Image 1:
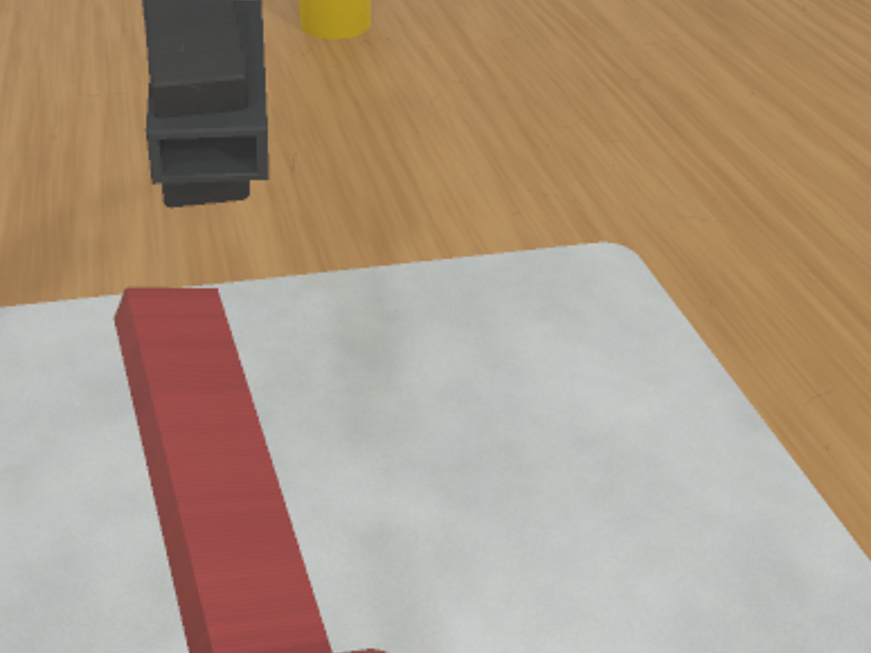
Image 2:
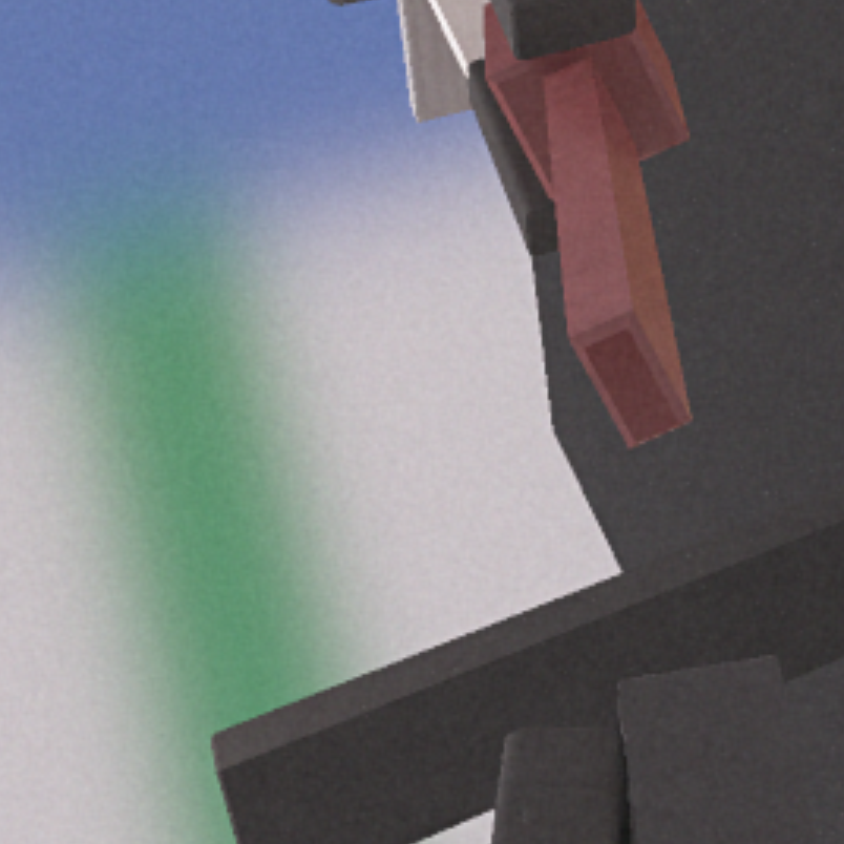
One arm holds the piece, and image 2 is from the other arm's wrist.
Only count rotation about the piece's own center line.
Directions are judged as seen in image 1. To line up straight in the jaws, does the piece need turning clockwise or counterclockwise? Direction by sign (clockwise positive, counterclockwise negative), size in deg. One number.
-21.6

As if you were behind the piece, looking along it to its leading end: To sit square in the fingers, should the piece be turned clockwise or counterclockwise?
counterclockwise

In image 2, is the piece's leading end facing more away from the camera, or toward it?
toward

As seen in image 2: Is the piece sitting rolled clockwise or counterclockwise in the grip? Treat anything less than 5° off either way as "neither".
counterclockwise
